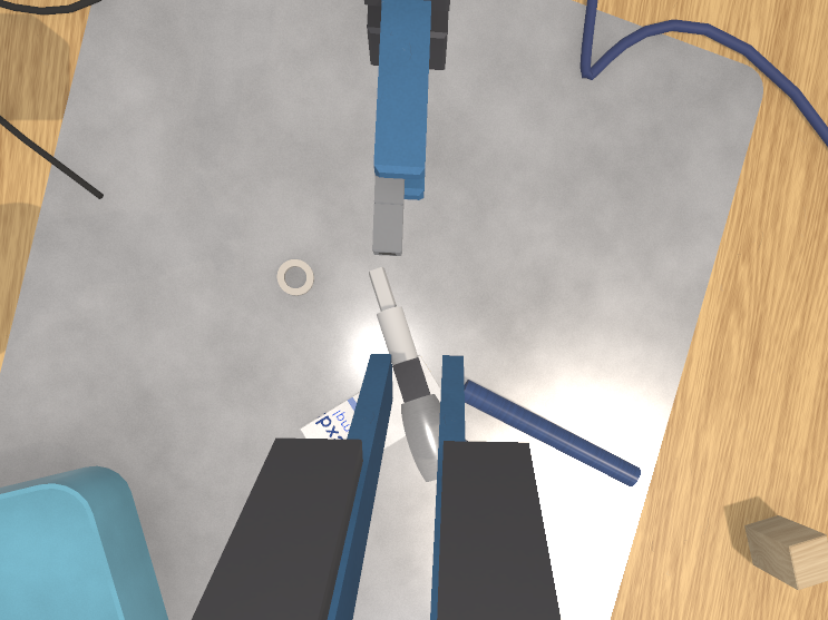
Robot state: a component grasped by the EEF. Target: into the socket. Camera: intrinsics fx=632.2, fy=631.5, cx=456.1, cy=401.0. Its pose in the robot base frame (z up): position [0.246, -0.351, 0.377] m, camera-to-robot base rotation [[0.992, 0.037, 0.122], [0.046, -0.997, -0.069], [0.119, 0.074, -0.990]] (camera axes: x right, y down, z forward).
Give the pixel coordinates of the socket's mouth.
[387, 253]

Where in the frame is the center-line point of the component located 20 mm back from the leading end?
[400, 347]

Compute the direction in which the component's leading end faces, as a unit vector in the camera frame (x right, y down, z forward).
[-0.31, -0.95, 0.03]

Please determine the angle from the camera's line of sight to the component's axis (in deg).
75.1

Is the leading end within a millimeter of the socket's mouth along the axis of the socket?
no

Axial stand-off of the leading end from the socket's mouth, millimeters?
5 mm

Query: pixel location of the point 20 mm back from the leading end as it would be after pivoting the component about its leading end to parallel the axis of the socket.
[372, 351]

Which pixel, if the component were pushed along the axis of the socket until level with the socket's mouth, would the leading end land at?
[376, 249]

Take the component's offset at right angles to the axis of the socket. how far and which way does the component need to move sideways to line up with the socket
3 mm right

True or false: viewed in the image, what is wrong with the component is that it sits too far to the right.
False

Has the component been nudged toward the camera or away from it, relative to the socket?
Toward it

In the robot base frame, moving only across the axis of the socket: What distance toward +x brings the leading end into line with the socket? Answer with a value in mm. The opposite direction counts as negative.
3

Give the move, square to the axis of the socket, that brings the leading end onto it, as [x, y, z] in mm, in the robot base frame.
[2.6, -0.3, -4.1]

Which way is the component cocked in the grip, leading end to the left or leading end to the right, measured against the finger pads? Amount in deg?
19.0° left

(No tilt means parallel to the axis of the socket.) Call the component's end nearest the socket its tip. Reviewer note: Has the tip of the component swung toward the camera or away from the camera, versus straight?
The tip has swung 4.7° away from the camera.

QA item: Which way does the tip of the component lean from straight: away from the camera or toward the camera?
The tip leans 4.7° away from the camera.

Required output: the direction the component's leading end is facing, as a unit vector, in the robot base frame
[-0.34, 0.93, -0.13]

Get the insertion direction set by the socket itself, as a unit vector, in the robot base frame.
[0.00, 1.00, -0.06]

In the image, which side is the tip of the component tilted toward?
Left

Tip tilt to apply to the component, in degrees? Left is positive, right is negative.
-19.7°

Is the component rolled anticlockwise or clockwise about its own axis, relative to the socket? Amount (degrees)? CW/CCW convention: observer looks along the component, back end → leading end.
Can't tell exactly from this view: probably between 10.0° clockwise and 21.0° anticlockwise. I'd look again from closer, or from another side.
